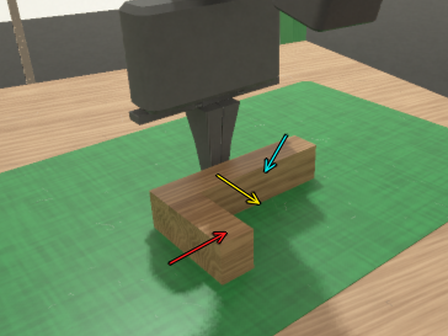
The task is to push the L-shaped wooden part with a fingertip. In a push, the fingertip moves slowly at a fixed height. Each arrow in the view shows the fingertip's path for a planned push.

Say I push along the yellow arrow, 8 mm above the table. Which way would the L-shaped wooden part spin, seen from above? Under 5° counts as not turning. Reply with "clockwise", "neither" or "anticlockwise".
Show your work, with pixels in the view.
The push goes from [217, 175] to [258, 202].
In the view, it goes mostly right.
The center of mass is at [231, 197]. Projected to the push's height, it's at [232, 204].
The push's line passes above the center of mass.
Pushing right, above the center of mass, turns it clockwise.
Answer: clockwise
